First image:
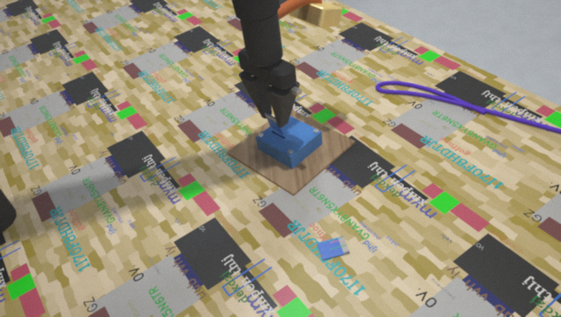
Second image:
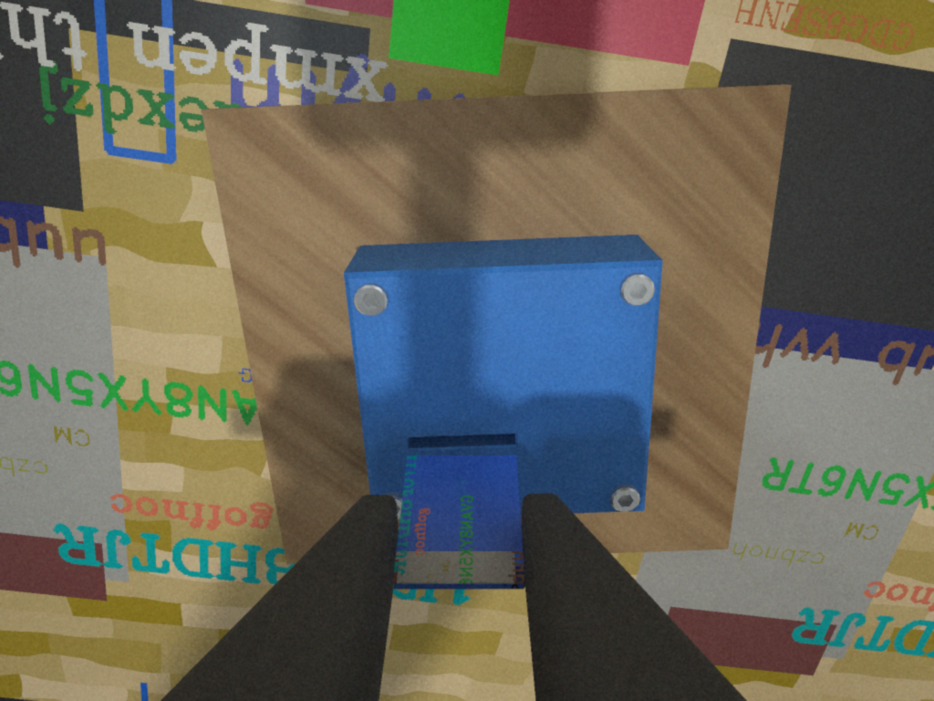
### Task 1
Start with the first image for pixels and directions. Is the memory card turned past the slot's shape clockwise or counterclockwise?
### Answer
clockwise

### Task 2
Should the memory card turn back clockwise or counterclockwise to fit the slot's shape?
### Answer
counterclockwise

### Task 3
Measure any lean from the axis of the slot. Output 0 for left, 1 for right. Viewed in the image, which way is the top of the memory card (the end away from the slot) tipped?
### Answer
0

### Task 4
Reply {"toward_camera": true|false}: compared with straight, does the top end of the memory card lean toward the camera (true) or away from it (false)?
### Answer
{"toward_camera": true}

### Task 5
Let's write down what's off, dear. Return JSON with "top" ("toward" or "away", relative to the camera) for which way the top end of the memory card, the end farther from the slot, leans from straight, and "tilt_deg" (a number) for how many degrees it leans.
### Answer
{"top": "toward", "tilt_deg": 8}
